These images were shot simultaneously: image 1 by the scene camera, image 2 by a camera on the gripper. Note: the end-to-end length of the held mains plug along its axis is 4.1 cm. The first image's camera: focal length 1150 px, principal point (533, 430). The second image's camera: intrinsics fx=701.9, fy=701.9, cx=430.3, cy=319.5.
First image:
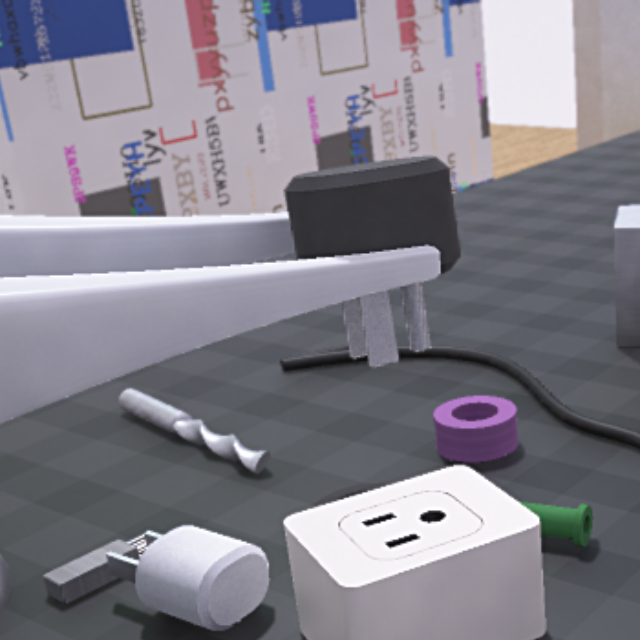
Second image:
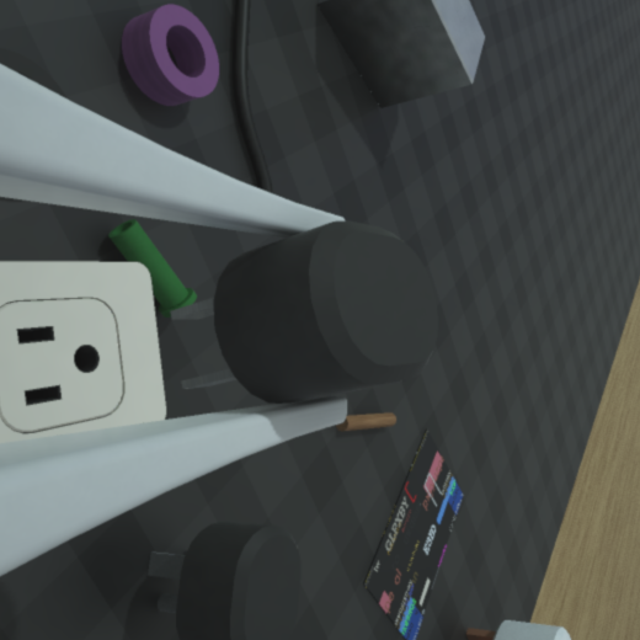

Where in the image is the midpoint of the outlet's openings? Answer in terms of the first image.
(410, 523)
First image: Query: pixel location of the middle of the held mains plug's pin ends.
(396, 354)
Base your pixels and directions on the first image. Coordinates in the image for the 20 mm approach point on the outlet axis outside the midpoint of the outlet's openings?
(402, 446)
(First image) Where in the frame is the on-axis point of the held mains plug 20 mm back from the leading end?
(381, 265)
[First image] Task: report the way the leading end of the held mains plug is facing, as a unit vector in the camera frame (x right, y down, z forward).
[0.12, 0.95, 0.30]
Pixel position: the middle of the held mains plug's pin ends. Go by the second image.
(209, 348)
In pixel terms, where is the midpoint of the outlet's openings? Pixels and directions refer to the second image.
(62, 361)
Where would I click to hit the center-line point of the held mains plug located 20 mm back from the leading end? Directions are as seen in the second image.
(291, 326)
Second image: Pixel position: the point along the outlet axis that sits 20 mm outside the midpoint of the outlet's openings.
(125, 356)
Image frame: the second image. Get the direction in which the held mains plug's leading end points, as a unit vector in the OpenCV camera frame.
[-0.86, 0.21, 0.47]
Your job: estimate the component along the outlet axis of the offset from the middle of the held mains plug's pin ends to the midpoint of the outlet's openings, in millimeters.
42.2
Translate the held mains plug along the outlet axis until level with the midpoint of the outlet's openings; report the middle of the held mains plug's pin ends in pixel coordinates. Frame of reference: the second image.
(66, 361)
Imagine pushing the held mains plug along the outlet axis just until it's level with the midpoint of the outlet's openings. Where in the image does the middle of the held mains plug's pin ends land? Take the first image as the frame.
(414, 522)
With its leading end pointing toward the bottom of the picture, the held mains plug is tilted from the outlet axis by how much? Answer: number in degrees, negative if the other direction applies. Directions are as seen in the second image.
7.6
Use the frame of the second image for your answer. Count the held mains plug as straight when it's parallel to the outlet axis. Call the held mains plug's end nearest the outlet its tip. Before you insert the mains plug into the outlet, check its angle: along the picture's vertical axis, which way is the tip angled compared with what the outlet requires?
Down
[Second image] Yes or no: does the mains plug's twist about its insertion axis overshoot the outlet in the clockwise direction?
Yes
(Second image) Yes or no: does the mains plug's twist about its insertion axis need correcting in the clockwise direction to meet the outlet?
No
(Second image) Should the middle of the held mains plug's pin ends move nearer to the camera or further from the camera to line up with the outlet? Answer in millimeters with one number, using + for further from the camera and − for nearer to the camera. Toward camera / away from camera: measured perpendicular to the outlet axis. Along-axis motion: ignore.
-1.0
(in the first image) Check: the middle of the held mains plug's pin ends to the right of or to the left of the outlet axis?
Right
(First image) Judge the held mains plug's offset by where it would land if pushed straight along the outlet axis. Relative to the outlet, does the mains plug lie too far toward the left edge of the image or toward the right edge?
It lies too far toward the right edge.
